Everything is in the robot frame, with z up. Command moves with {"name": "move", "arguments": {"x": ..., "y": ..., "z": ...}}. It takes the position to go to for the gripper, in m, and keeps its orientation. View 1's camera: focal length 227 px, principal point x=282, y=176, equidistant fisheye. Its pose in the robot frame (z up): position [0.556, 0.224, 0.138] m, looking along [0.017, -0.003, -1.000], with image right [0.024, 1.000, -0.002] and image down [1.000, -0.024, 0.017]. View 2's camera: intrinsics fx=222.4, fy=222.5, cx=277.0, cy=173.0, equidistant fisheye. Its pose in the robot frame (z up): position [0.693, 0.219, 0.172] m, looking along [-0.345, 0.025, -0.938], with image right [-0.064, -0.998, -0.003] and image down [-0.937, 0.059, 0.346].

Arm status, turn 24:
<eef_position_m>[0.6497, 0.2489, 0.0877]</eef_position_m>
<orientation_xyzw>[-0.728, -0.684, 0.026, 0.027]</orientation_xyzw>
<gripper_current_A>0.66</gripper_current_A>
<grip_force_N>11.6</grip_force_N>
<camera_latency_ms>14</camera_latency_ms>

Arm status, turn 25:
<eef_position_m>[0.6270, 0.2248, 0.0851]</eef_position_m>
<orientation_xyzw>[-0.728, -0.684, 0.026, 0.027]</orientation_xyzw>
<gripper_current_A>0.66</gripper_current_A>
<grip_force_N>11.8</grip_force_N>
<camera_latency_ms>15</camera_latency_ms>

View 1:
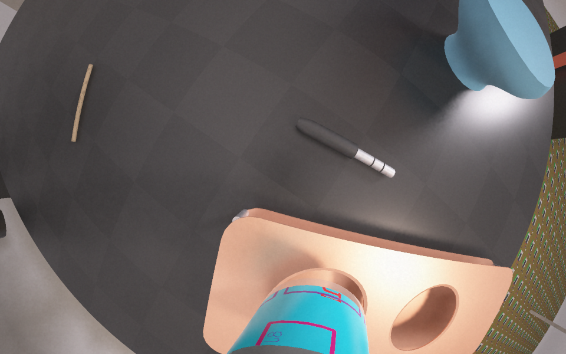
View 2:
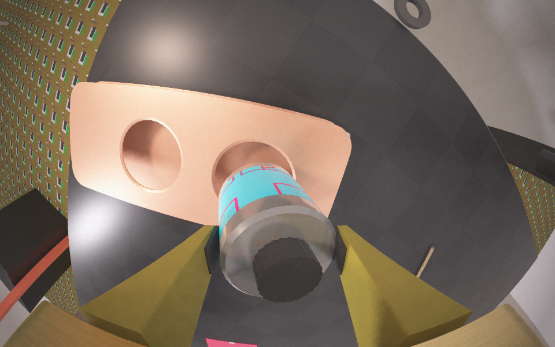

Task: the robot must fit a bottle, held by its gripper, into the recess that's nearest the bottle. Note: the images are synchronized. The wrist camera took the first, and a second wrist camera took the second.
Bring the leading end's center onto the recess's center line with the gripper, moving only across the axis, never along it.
{"name": "move", "arguments": {"x": 0.6339, "y": 0.2296, "z": 0.0851}}
